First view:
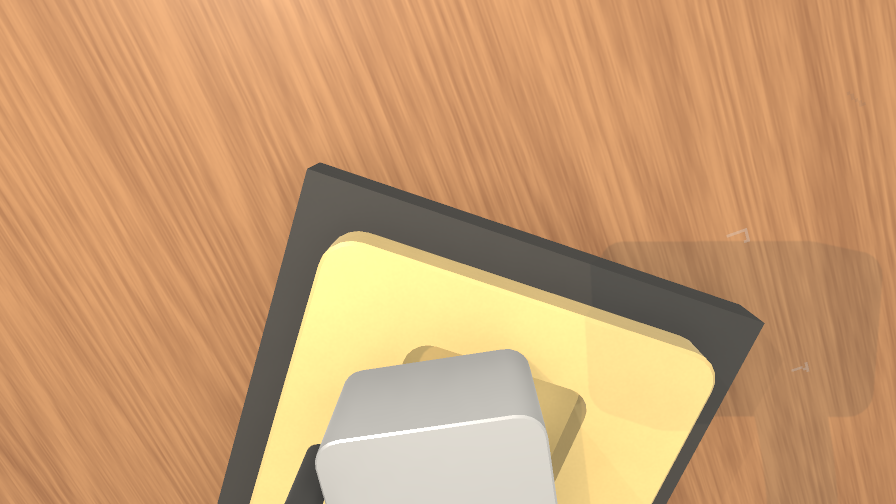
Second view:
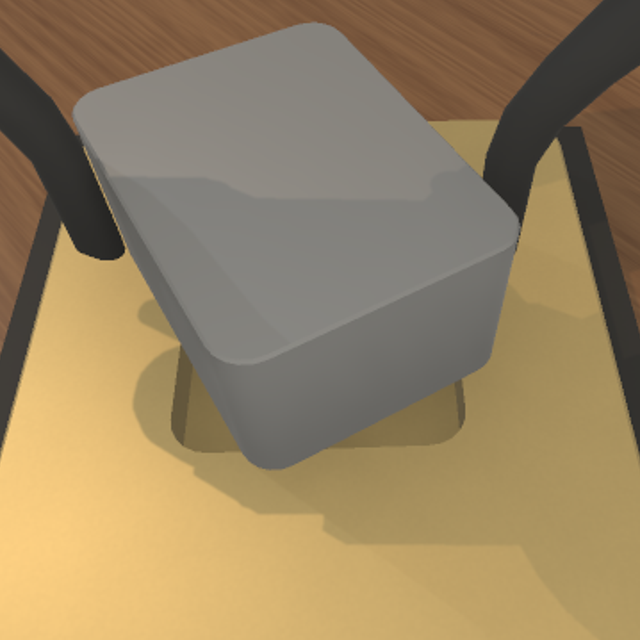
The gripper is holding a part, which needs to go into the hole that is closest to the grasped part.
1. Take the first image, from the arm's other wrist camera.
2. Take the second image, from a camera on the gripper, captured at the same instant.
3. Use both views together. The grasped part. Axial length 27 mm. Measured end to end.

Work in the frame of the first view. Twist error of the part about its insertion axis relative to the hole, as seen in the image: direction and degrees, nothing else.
counterclockwise 29°

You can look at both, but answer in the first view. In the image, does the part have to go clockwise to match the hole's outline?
Yes.

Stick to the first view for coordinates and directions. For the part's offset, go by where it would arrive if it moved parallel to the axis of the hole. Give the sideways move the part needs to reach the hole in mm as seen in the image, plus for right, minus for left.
+2 mm

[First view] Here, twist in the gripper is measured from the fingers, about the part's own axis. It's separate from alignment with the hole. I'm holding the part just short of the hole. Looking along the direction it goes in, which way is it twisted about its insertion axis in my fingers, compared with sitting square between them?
Counterclockwise

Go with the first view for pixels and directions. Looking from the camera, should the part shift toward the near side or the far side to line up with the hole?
Far side
